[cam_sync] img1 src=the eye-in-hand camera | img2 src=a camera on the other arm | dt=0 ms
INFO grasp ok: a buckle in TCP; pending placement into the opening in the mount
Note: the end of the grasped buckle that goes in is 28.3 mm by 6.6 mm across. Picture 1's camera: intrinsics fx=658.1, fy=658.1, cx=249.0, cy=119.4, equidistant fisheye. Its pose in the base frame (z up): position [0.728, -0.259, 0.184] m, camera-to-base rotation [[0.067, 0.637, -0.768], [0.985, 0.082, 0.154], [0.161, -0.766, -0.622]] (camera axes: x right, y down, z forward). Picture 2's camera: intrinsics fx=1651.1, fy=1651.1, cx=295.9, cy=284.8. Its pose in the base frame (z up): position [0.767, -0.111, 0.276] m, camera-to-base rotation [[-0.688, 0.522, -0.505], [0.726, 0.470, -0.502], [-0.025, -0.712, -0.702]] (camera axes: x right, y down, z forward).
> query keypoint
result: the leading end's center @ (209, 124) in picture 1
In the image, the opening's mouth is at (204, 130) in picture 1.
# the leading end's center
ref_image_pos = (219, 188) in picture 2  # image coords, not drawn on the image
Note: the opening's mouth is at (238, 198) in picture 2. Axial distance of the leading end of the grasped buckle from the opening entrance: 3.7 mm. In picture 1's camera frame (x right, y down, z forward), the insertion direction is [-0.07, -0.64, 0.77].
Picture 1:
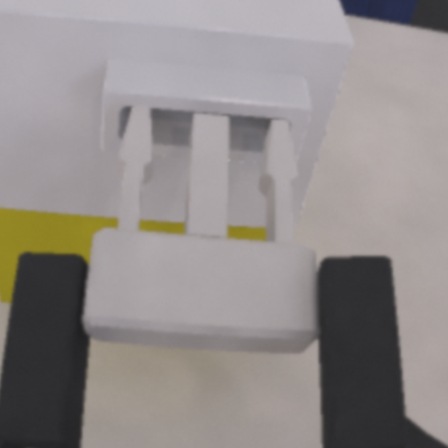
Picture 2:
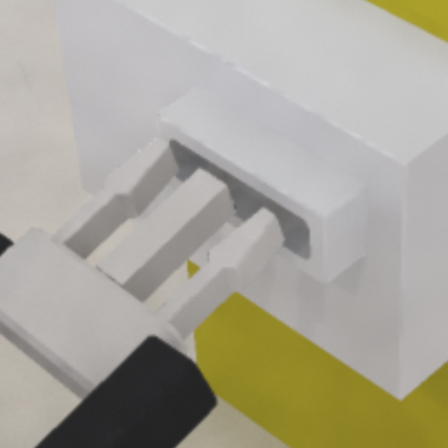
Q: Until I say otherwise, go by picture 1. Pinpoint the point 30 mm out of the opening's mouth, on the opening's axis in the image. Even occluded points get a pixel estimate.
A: (208, 269)
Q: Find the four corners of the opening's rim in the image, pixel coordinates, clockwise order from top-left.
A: (119, 105), (293, 119), (284, 154), (117, 141)
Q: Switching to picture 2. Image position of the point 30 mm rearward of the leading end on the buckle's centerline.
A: (74, 327)
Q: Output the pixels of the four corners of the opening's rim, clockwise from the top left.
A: (168, 135), (309, 223), (310, 263), (172, 175)
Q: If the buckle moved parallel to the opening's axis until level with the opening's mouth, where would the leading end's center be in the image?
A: (237, 176)
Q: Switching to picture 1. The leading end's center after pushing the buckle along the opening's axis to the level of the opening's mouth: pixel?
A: (208, 110)
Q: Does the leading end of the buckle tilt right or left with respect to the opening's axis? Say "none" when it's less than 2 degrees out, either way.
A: Right
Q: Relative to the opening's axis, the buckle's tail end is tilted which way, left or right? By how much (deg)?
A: Left, 3 degrees
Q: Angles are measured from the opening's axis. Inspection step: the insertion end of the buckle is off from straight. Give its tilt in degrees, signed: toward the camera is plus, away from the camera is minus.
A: 15°
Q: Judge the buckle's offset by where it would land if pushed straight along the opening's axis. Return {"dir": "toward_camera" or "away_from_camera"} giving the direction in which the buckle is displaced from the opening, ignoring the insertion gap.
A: {"dir": "toward_camera"}
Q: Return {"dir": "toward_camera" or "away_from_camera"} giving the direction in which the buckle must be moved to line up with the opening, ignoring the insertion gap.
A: {"dir": "away_from_camera"}
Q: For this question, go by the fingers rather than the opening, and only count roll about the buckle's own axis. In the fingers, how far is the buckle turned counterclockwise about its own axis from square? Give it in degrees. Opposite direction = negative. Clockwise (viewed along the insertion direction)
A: -10
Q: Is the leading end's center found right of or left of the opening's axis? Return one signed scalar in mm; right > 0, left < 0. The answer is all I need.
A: 0.8
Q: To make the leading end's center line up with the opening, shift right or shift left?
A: Left
